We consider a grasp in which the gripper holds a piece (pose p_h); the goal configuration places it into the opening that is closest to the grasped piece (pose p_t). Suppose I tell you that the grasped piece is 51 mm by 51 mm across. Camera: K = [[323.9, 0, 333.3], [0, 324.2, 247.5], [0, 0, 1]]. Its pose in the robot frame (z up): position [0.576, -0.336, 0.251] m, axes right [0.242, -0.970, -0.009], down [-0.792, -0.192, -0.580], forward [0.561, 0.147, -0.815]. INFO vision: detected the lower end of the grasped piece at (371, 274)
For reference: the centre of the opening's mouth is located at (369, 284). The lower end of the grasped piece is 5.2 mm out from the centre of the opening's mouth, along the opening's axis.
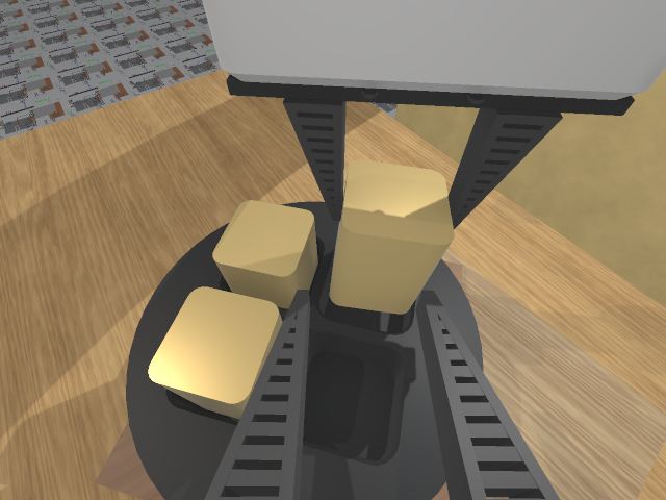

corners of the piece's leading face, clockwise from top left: (336, 239), (408, 249), (411, 315), (327, 304)
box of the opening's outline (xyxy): [314, 241, 417, 335]
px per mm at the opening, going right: 1.5
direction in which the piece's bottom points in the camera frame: [-0.09, 0.59, 0.80]
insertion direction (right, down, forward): [0.01, 0.58, 0.81]
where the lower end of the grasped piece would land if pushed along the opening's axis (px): (370, 278)
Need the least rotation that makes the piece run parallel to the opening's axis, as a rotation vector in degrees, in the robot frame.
[-5, -3, 0]
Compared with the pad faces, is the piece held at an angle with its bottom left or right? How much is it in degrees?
left, 5°
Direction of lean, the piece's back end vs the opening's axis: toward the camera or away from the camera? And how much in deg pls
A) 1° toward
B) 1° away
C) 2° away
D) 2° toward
C
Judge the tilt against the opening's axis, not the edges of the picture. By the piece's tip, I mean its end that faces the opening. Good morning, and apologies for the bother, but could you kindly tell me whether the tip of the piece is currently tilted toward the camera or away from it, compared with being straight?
Toward
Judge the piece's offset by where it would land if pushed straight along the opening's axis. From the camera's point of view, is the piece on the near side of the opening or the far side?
The far side.
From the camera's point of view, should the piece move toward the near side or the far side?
Toward the near side.
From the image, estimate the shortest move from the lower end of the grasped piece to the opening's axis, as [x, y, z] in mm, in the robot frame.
[-4.3, 0.1, 0.0]
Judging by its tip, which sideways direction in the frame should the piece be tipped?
Right
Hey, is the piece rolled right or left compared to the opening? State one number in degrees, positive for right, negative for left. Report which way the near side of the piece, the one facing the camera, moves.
8
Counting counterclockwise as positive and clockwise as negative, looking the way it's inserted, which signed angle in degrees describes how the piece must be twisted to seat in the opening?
-8°
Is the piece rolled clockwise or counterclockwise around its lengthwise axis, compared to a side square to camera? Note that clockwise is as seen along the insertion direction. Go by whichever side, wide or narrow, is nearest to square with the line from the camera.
counterclockwise
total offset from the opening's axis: 4.3 mm
